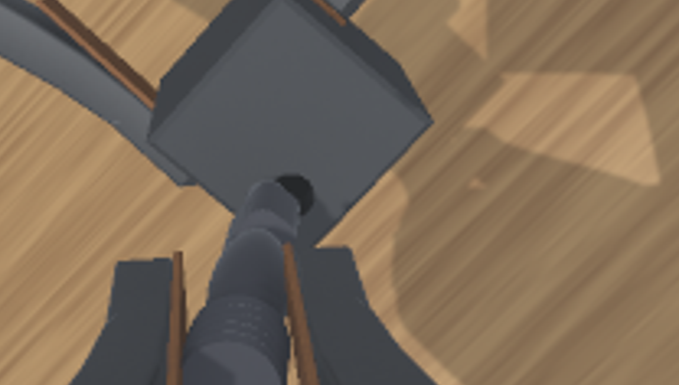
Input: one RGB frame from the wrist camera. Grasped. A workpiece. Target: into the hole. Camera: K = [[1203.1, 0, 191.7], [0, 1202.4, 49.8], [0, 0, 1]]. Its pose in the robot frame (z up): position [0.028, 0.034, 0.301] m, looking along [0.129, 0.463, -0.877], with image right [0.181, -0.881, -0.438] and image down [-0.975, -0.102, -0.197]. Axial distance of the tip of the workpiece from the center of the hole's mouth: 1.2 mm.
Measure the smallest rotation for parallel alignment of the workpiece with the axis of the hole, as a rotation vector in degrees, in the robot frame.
[5, 0, 2]
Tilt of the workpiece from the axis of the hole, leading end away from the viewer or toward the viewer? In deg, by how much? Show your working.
If it were straight, the workpiece would be seen about 20° from end-on
It's seen about 20° from end-on
Its back end leans 20 - 20 = 0°
=> 0°
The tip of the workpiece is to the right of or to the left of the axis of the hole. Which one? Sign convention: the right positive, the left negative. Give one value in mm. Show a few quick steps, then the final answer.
Leading end at [267, 201], hole at [291, 196]
Gap along the axis ≈ 1.2 mm
Pushed straight in, it lands at [267, 198]
Its miss has a component of 23.6 px to the left
Scale that way ≈ 6.53 px/mm
Offset = 23.6 / 6.53 = 3.6 mm
=> -3.6
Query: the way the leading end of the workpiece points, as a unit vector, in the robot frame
[0.35, 0.36, -0.86]
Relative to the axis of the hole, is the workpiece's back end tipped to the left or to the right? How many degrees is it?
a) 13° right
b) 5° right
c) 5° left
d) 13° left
c
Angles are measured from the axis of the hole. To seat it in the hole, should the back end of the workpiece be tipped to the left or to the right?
right
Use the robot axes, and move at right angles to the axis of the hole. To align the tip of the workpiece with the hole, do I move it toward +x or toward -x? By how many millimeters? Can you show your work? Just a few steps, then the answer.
Move to the right ≈ 3.6 mm, along [0.28, -0.89, -0.36]
Move away from the viewer ≈ 0.1 mm, along [-0.89, -0.11, -0.43]
x: 3.6 × 0.28 + 0.1 × -0.89 = 0.9 mm
=> +x, 0.9 mm
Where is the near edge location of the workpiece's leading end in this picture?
[265, 179]
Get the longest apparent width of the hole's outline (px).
48 px
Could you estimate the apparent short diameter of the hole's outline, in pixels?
45 px
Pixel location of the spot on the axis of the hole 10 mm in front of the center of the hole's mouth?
[294, 219]
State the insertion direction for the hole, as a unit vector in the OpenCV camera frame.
[0.03, -0.22, 0.98]
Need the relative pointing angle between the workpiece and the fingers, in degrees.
7°
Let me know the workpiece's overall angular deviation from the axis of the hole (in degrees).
6°
